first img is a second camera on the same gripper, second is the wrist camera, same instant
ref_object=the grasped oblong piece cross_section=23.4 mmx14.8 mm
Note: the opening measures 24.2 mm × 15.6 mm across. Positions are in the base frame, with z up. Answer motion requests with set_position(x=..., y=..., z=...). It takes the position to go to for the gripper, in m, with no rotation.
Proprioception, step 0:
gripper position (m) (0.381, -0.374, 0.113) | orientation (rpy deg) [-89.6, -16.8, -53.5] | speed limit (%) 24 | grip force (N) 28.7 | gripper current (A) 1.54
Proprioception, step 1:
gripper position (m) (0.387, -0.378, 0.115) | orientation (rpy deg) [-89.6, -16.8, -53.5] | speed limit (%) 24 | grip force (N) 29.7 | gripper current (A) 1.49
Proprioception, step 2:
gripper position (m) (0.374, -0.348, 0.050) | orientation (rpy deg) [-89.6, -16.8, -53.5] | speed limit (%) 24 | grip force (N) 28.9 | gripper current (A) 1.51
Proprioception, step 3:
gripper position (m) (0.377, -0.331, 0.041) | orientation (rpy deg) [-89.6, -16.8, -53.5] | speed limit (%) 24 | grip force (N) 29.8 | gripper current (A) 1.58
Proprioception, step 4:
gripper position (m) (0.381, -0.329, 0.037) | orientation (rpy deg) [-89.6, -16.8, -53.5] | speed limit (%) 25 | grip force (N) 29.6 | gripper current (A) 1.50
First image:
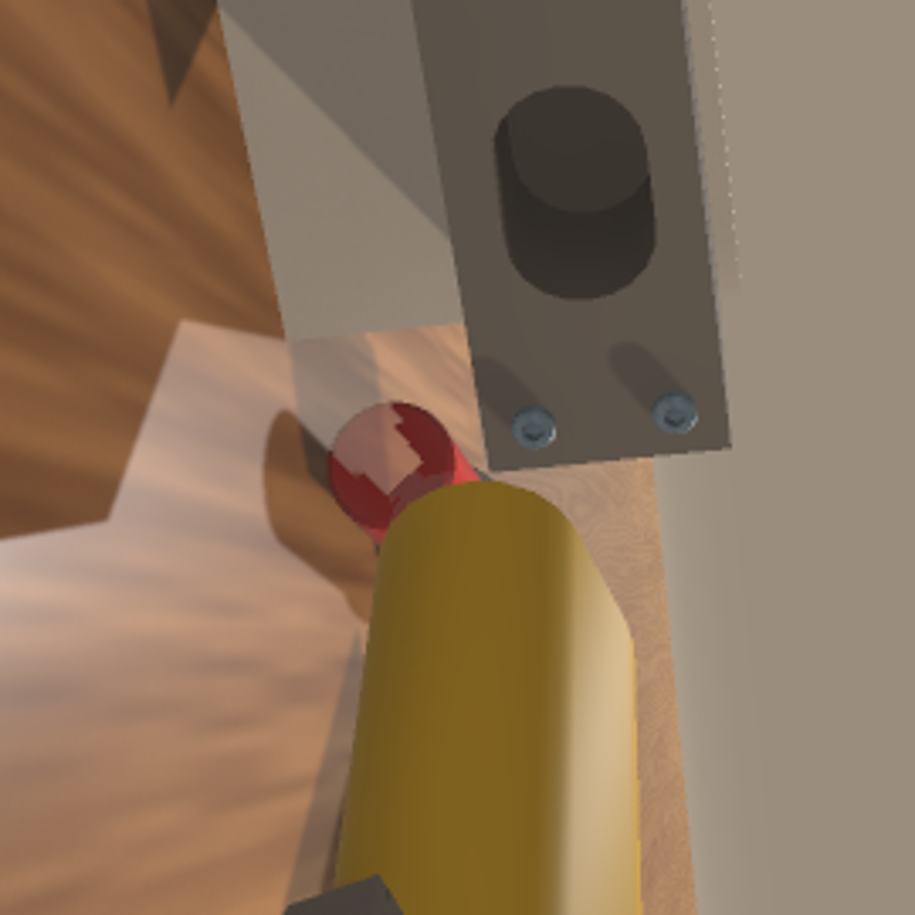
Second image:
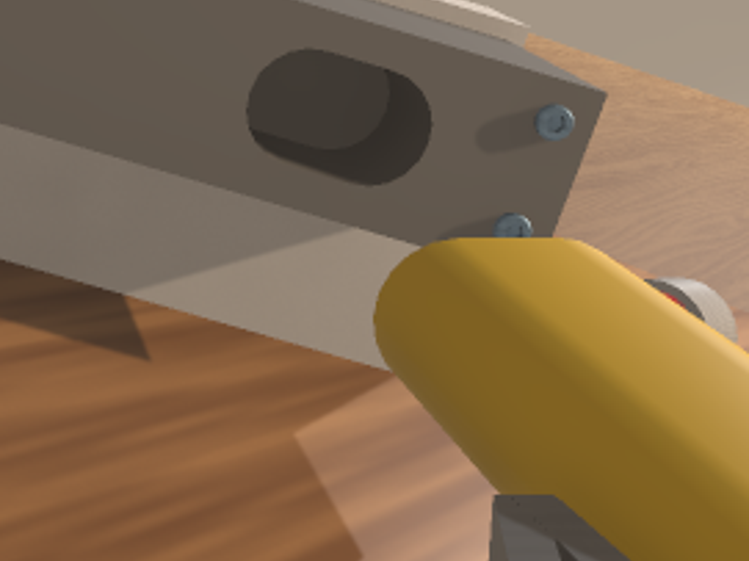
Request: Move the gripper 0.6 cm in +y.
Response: set_position(x=0.381, y=-0.323, z=0.037)
